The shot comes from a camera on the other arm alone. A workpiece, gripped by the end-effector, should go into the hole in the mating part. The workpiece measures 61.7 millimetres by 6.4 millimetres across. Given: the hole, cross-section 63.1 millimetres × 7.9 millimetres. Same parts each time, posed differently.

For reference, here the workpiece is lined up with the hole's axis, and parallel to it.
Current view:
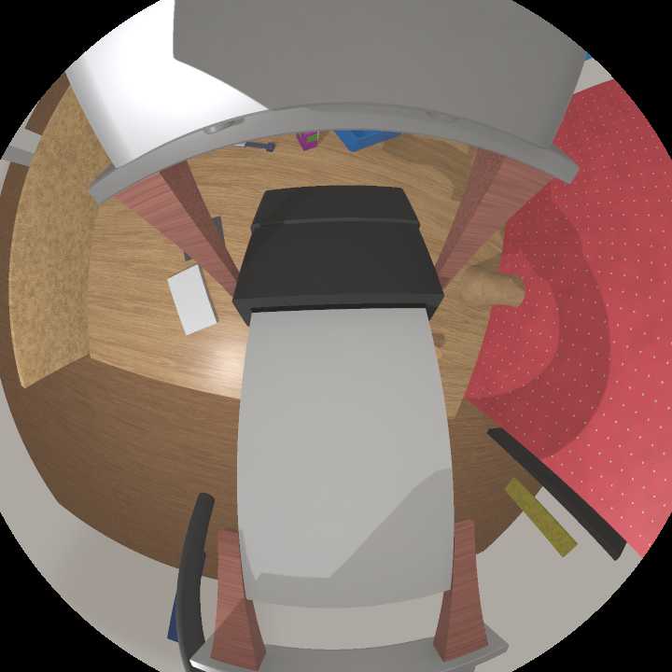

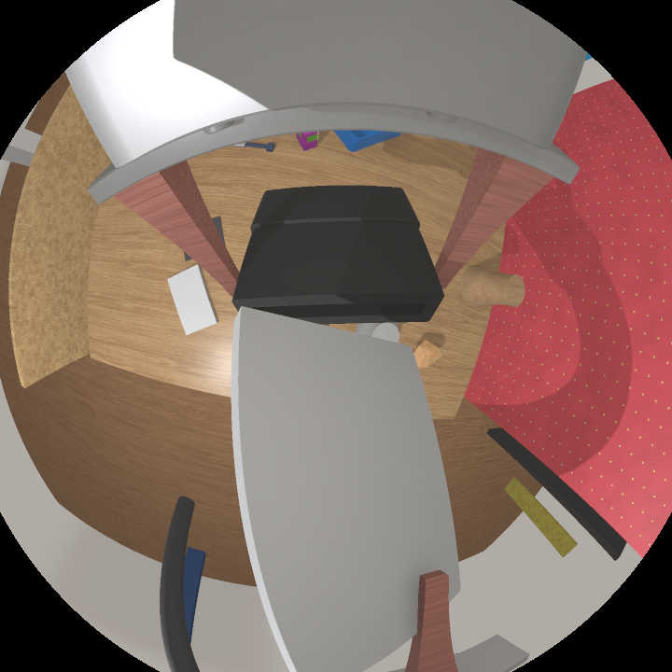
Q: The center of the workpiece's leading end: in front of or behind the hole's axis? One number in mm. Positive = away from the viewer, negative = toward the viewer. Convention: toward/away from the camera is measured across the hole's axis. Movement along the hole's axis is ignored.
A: -8.1
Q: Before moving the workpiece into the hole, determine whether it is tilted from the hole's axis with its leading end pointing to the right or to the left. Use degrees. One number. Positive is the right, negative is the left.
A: -7.5
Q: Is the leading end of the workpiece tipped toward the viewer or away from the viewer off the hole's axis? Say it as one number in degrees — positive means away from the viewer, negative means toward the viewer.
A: 1.1
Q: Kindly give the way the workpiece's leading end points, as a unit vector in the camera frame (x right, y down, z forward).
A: [-0.16, -0.87, 0.47]

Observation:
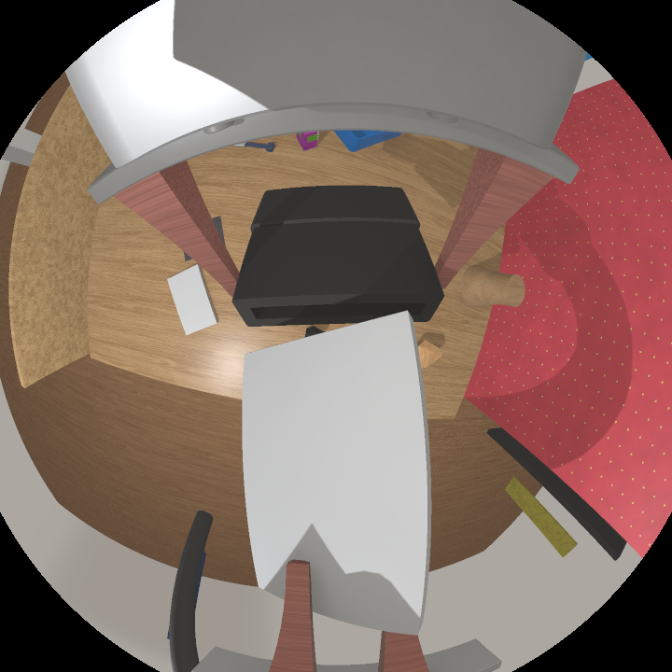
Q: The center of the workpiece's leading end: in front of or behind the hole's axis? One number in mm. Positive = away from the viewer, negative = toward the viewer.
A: -2.8
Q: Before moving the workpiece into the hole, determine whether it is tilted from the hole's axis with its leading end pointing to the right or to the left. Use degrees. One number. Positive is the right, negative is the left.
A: -1.3
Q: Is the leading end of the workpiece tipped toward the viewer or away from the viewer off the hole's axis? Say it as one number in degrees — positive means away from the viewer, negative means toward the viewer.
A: -6.2
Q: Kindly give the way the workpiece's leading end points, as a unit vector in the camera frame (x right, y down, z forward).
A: [-0.05, -0.93, 0.36]

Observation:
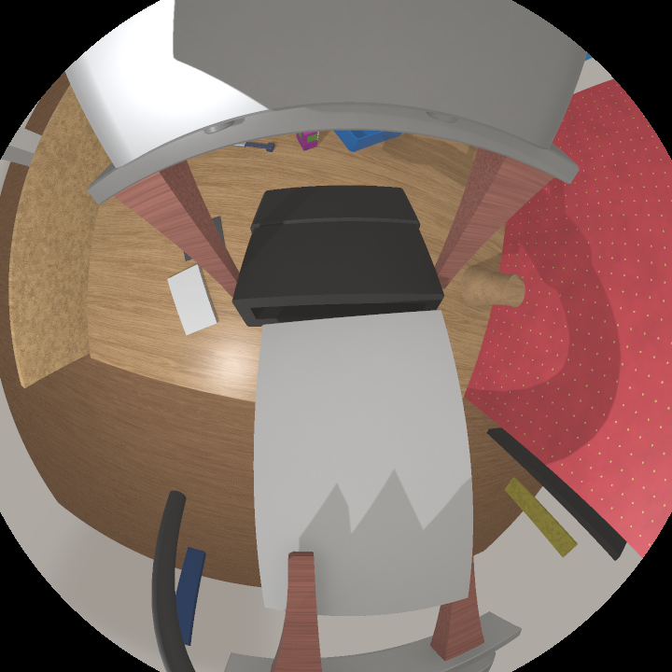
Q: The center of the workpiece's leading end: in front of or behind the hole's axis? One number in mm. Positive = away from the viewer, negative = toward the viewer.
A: -0.8
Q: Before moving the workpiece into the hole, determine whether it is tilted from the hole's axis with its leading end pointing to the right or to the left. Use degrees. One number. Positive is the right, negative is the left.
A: -0.5
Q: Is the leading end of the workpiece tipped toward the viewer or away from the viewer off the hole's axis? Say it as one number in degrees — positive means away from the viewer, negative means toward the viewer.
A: -0.1
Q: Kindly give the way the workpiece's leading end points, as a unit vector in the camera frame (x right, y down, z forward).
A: [-0.04, -0.89, 0.46]

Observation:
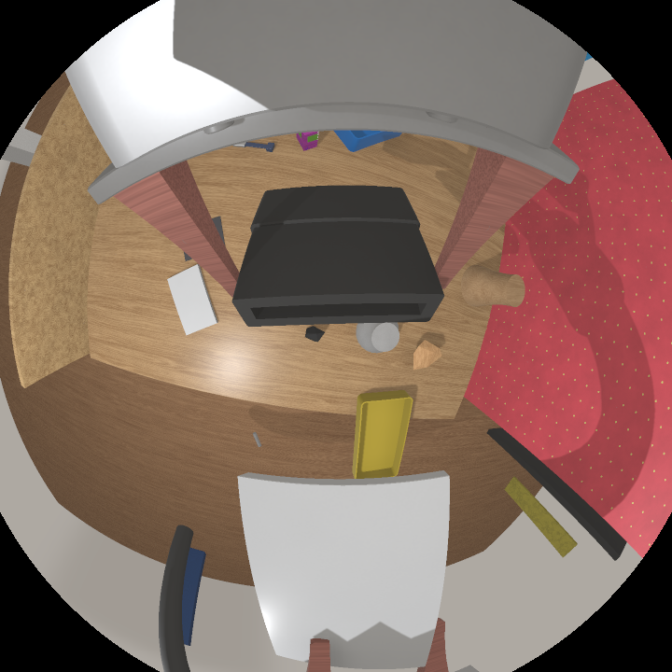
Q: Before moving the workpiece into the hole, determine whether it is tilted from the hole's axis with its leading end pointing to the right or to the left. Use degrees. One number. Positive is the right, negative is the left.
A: -1.3
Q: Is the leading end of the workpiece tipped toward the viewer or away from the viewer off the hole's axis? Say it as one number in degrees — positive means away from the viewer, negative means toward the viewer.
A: -7.7
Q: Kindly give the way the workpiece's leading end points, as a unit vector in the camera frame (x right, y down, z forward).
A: [-0.05, -0.94, 0.33]

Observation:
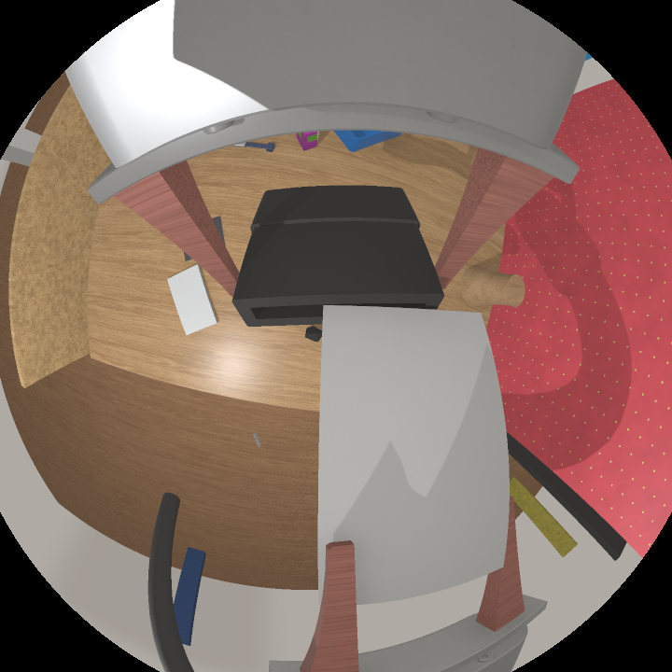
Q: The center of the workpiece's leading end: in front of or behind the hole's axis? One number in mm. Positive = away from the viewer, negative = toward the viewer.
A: 5.5
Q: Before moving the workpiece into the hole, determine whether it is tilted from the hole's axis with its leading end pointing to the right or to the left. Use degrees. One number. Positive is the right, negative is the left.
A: 2.1
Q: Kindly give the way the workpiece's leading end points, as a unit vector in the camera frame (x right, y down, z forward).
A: [0.01, -0.89, 0.45]

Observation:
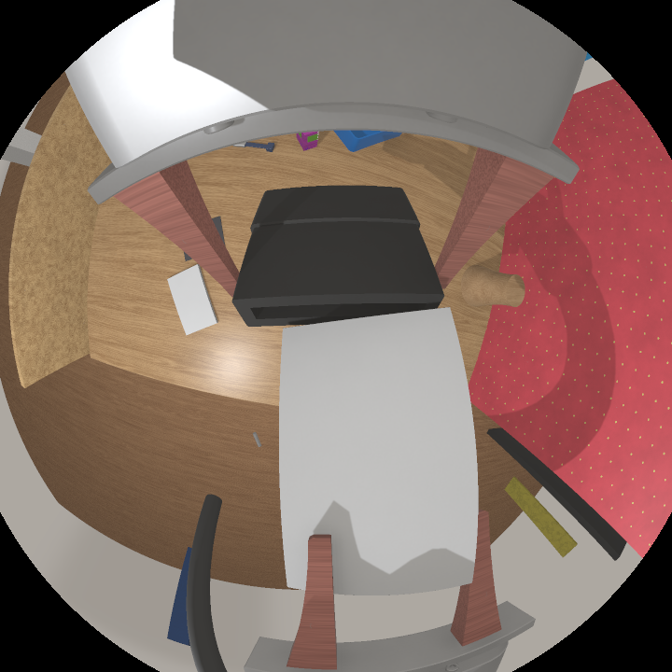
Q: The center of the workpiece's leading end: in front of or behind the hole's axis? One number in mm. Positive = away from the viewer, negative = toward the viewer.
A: 3.9
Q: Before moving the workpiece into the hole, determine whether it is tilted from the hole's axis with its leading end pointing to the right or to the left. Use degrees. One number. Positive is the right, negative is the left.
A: 0.0
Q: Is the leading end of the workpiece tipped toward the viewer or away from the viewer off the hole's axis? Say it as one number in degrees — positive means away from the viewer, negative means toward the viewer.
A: -2.7
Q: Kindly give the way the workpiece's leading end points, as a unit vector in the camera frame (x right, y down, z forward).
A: [-0.03, -0.91, 0.42]

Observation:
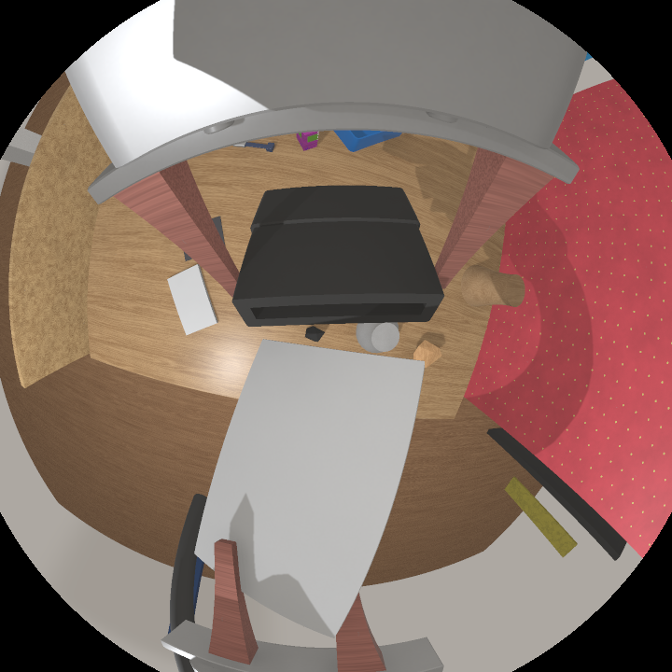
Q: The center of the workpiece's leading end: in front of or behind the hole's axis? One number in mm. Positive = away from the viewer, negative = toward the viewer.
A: 5.6
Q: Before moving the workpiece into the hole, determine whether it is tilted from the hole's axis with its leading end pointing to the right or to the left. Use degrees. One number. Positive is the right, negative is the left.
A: 17.8
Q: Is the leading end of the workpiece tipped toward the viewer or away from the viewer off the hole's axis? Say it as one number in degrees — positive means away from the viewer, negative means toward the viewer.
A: -2.4
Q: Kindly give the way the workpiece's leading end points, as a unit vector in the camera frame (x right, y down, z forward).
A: [0.28, -0.87, 0.40]
